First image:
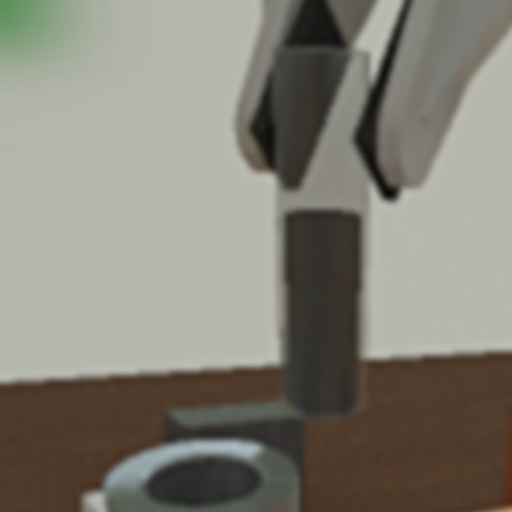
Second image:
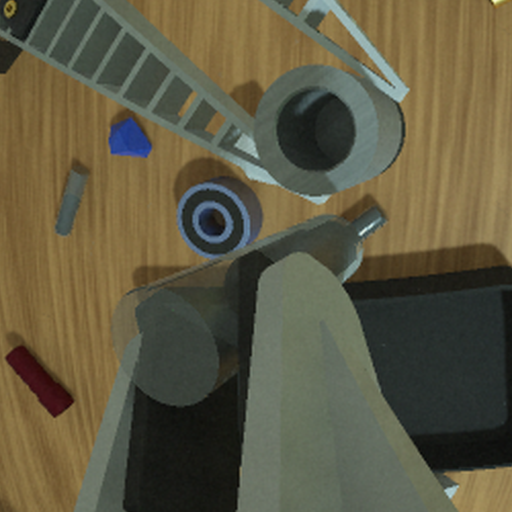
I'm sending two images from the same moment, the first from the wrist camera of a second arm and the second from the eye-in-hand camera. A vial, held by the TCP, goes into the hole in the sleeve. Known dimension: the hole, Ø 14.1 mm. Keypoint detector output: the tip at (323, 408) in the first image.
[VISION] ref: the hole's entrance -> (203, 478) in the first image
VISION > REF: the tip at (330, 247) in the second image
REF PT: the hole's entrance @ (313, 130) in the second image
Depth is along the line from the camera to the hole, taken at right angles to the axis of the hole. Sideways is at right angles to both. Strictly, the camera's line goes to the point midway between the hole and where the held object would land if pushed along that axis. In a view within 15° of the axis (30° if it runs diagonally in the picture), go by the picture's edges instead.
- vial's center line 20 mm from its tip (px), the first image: (323, 263)
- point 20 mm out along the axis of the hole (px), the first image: (195, 319)
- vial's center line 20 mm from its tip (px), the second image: (281, 278)
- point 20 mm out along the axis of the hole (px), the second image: (263, 131)
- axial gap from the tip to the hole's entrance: 3.5 mm
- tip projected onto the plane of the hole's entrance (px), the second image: (336, 242)
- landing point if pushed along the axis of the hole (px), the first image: (323, 432)
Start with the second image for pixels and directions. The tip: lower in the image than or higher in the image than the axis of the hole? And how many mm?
19.4 mm lower
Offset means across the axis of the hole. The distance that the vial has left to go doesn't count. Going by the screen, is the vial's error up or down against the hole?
The error is down on the screen.
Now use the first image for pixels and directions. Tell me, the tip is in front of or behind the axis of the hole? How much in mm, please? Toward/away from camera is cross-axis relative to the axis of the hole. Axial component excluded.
12.4 mm behind
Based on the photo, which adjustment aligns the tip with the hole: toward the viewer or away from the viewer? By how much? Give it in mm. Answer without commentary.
12.4 mm toward
